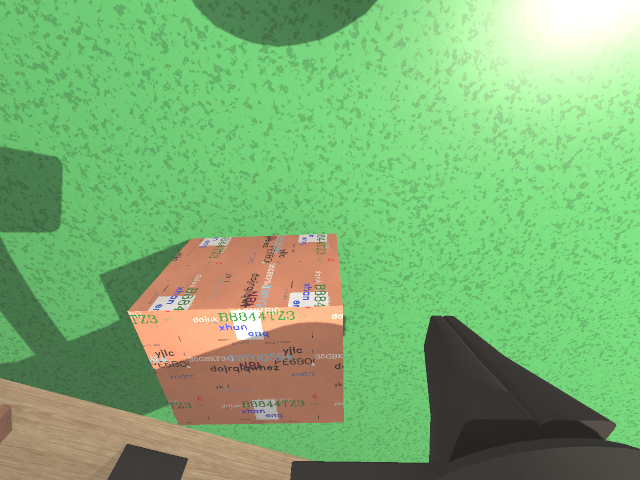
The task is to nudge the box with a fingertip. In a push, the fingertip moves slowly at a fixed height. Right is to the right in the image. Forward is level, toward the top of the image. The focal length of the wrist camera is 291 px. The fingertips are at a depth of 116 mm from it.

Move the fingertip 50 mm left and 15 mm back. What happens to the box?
It slides along with almost no turn.

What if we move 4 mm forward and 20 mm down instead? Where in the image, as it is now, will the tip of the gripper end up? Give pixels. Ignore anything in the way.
[424, 290]

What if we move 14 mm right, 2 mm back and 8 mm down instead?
[463, 319]
